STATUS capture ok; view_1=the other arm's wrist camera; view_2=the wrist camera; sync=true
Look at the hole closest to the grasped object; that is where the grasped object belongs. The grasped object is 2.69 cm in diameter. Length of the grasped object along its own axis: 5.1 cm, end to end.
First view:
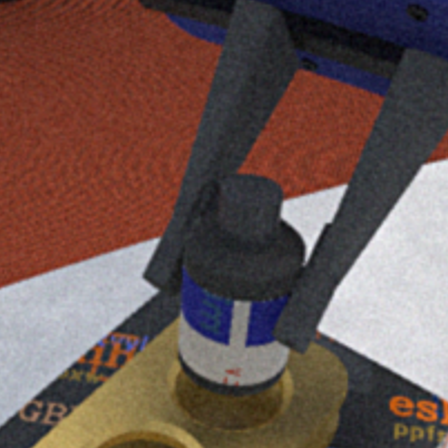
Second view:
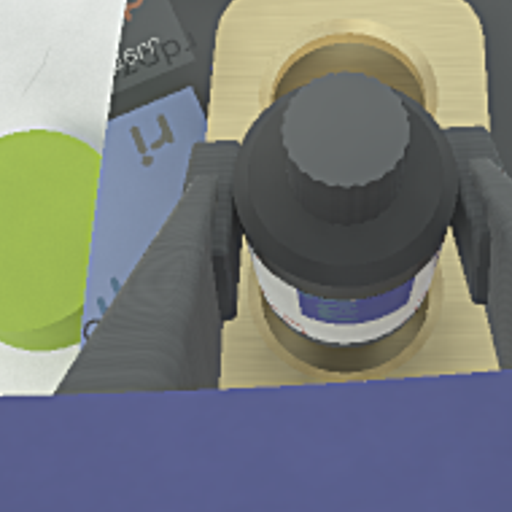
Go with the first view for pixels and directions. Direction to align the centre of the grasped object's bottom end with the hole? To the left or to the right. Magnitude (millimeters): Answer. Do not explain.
0 mm
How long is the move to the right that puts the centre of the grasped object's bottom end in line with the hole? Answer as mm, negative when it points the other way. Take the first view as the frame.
0
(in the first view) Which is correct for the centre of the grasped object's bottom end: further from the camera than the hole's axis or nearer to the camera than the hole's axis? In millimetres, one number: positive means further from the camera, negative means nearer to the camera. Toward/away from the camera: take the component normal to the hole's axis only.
-1
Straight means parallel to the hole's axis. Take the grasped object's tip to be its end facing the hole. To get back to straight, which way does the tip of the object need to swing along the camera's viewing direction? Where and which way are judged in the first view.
Away from the camera
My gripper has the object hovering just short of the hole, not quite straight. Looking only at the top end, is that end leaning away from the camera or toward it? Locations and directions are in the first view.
Away from the camera.
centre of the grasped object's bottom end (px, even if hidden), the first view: (231, 362)
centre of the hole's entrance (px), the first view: (230, 383)
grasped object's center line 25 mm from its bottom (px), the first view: (241, 285)
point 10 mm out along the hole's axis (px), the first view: (233, 355)
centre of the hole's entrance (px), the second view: (345, 285)
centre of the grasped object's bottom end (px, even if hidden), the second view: (344, 266)
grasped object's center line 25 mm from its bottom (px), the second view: (345, 212)
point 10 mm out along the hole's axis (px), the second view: (345, 266)
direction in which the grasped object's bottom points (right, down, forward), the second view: [-0.04, 0.36, 0.93]
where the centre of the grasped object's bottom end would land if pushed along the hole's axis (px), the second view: (344, 281)
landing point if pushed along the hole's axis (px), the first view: (229, 384)
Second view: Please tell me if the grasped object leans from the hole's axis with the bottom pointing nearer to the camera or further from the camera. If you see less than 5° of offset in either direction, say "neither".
neither
